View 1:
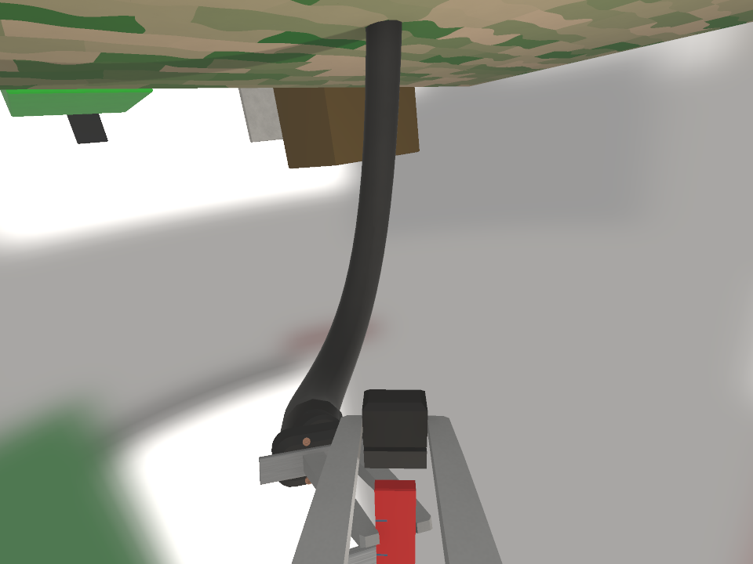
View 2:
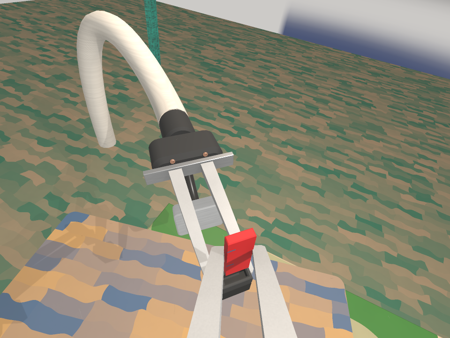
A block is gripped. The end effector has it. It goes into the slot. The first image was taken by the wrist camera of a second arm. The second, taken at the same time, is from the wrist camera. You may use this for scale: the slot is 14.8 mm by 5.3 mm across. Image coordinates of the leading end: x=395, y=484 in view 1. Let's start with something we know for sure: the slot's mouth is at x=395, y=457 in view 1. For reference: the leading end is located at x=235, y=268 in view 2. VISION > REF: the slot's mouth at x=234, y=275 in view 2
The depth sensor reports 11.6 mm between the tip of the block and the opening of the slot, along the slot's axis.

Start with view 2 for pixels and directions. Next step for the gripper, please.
It's lined up and straight, so slide it straight in.
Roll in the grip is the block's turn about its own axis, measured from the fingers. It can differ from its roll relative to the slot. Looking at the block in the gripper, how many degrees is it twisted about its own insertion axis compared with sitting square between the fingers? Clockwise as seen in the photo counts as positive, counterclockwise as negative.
-20°
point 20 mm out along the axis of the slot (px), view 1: x=395, y=502
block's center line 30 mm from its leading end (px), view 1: x=395, y=547
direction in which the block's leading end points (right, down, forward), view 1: [-0.02, -0.95, -0.32]
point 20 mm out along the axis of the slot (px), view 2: x=237, y=262
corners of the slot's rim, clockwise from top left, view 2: x=222, y=275, x=244, y=267, x=247, y=275, x=225, y=283
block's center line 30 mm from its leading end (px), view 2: x=239, y=244
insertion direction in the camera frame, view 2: [-0.02, 0.70, 0.72]
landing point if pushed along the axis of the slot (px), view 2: x=234, y=275
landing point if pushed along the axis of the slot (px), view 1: x=394, y=457
